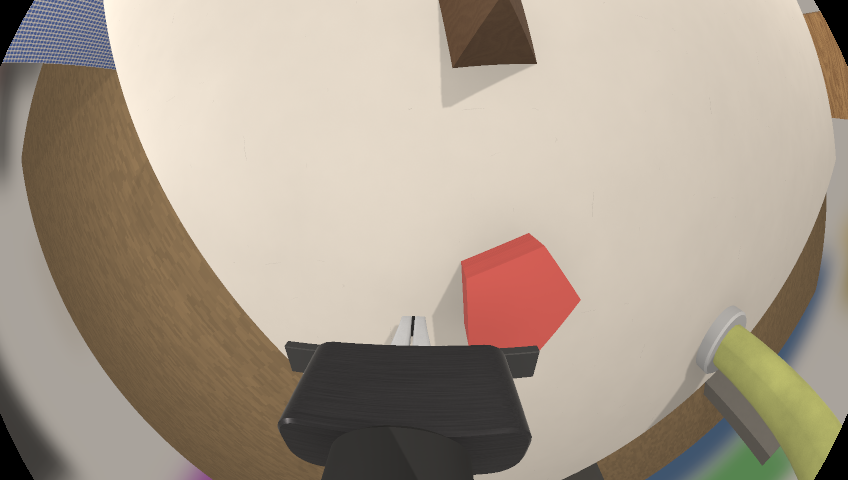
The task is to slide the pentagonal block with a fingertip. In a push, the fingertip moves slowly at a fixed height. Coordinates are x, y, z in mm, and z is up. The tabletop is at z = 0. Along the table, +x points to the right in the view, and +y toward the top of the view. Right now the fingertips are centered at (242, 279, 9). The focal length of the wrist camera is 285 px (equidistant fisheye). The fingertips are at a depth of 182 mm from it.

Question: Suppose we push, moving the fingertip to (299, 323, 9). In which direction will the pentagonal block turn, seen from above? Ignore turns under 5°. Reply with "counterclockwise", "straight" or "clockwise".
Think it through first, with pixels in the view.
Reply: The push goes from (413, 319) to (505, 257).
In the view, it goes mostly right.
The center of mass is at (515, 298). Projected to the push's height, it's at (513, 294).
The push's line passes above the center of mass.
Pushing right, above the center of mass, turns it clockwise.
Answer: clockwise
